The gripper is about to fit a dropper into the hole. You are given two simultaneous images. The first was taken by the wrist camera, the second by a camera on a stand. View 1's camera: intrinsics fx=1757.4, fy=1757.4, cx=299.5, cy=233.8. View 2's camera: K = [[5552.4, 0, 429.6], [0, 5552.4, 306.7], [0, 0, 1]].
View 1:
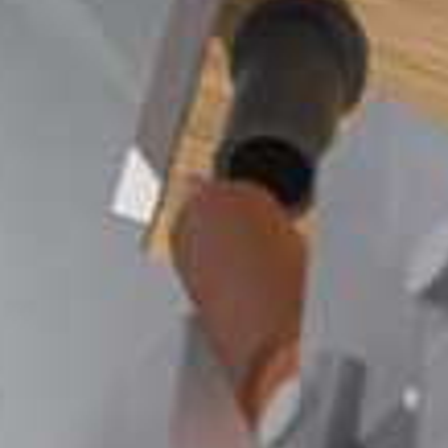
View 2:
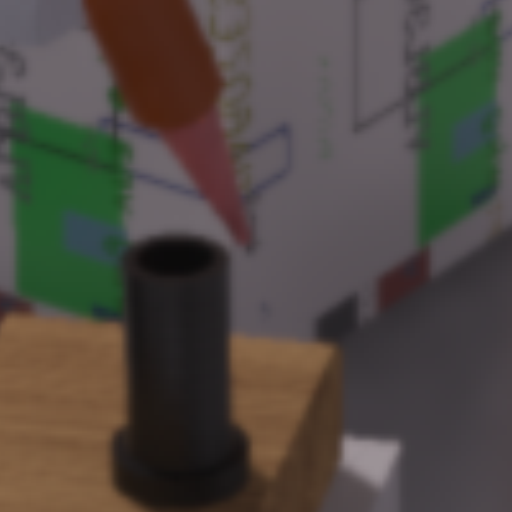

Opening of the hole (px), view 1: [268, 173]
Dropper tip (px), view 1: [192, 178]
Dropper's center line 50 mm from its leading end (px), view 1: [283, 329]
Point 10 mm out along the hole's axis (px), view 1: [255, 224]
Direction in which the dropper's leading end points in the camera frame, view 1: [-0.20, -0.26, 0.94]
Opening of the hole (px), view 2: [175, 258]
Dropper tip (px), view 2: [243, 239]
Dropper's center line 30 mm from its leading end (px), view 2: [158, 56]
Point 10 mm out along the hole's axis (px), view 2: [173, 178]
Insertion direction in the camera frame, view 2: [0.00, 0.88, 0.47]
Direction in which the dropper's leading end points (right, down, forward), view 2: [0.28, 0.65, 0.70]
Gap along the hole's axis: 2.0 mm
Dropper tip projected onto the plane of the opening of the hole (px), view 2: [243, 255]
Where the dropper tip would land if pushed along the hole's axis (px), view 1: [195, 169]

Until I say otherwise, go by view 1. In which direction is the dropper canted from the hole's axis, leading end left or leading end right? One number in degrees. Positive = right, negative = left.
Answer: -12.7

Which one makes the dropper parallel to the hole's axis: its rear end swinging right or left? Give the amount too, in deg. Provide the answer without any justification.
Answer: Left, 12.7°

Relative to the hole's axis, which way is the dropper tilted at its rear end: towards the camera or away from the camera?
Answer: Towards

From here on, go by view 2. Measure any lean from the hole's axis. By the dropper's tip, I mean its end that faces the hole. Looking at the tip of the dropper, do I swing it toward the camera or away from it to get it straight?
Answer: Toward

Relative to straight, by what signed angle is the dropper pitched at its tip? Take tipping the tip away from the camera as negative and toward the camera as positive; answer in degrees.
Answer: -18.2°
